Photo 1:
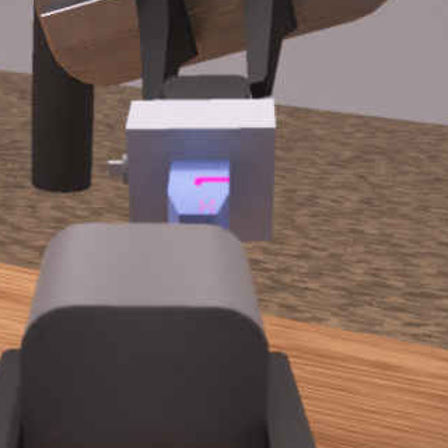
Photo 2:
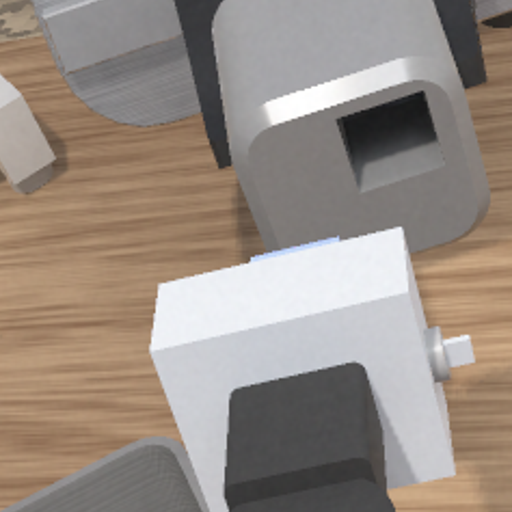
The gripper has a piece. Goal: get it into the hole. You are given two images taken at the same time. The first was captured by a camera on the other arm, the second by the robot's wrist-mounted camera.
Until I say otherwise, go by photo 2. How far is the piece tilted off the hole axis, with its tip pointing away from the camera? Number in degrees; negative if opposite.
9
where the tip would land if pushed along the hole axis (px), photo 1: (203, 276)
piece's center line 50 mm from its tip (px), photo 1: (205, 120)
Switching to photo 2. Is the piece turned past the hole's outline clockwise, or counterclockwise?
clockwise
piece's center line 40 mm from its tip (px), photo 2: (307, 462)
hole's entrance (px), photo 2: (391, 142)
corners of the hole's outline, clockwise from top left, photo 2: (335, 119), (424, 90), (445, 165), (359, 193)
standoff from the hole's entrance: 21 mm
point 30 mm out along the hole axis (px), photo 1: (119, 218)
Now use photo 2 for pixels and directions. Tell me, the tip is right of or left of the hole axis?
left
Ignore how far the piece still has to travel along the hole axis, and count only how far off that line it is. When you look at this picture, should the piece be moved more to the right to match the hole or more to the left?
right
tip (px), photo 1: (197, 231)
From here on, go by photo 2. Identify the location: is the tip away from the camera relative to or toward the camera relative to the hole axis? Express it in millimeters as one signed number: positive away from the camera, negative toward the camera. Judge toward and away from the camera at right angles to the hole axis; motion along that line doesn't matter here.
0
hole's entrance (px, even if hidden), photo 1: (114, 279)
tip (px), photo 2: (306, 269)
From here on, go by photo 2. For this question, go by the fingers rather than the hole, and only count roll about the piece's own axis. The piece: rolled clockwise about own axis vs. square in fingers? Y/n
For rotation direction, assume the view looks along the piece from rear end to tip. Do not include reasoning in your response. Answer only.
no
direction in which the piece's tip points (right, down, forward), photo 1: [-0.08, 0.55, -0.83]
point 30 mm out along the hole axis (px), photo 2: (430, 282)
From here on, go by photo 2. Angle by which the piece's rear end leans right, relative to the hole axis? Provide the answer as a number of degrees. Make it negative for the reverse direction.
-5
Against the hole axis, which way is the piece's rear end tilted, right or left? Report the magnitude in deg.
left, 5 degrees
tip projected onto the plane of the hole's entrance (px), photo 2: (287, 171)
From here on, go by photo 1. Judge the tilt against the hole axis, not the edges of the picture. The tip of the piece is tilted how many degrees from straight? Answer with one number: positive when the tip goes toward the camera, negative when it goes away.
-9°
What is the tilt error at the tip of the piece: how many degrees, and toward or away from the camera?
9° away from the camera
